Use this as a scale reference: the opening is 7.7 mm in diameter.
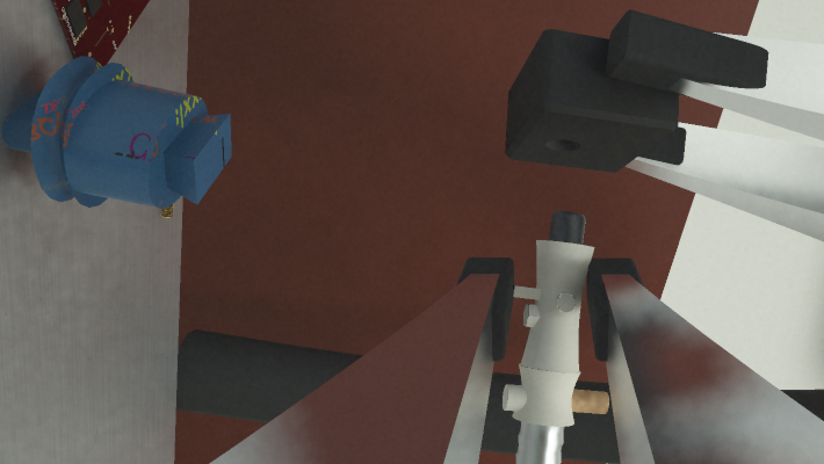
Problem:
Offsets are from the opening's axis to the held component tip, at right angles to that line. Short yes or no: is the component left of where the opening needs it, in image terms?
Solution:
No
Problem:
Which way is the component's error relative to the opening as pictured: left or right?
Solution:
Right
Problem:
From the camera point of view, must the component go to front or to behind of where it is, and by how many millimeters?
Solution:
To front, 1.9 mm
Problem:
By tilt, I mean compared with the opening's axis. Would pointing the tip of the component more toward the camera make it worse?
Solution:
Yes
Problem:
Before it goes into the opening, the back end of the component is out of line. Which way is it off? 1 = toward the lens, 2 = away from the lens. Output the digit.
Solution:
2
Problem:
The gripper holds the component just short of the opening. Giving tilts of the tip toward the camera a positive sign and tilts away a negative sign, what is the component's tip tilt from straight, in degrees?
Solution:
+7°
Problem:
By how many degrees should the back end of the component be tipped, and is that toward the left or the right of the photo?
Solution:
5°, toward the right.
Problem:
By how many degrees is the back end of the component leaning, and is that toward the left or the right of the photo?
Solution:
5°, toward the left.
